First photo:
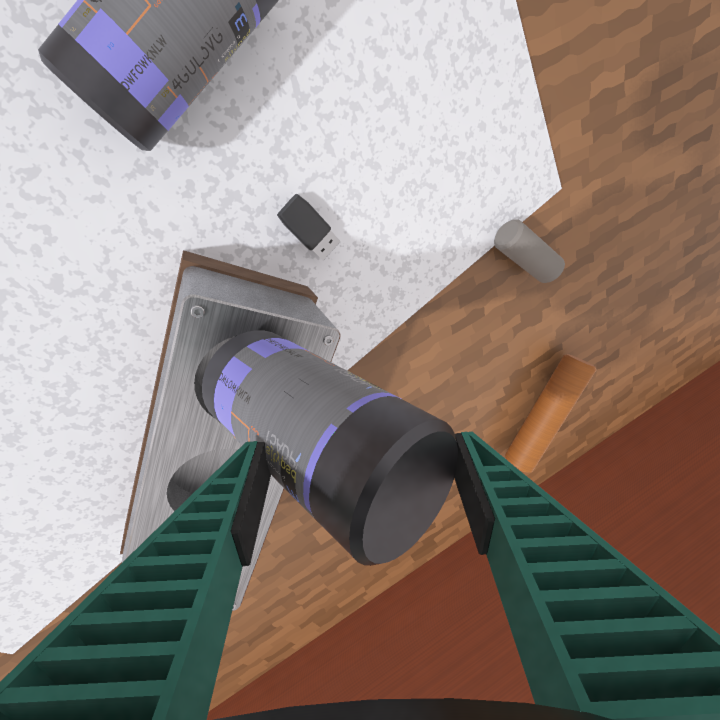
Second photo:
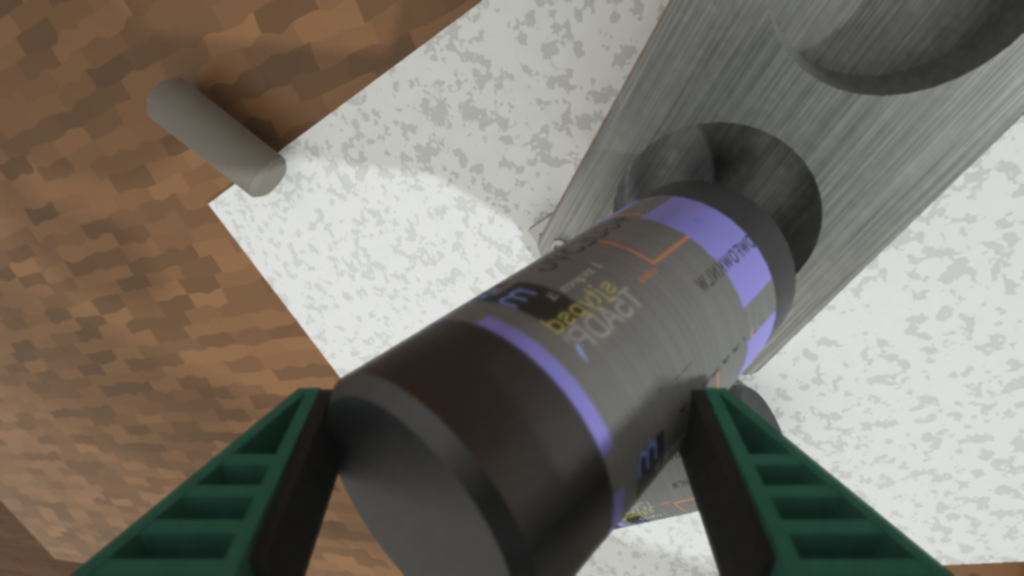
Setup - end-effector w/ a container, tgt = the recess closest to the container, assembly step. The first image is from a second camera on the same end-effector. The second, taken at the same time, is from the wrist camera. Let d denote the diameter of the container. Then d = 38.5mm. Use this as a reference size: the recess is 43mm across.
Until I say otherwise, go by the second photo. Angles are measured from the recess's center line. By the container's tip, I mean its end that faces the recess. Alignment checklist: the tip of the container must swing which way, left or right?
left
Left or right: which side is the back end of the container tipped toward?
Left
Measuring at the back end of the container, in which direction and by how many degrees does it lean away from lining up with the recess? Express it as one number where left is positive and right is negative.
+21°
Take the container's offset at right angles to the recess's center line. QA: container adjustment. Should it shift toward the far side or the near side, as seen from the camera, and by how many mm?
Near side, 6.7 mm
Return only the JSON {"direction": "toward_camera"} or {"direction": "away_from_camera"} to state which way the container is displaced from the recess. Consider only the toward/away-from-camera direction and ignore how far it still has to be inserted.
{"direction": "away_from_camera"}
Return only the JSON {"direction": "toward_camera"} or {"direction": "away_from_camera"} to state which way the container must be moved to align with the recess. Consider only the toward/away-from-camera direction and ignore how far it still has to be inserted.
{"direction": "toward_camera"}
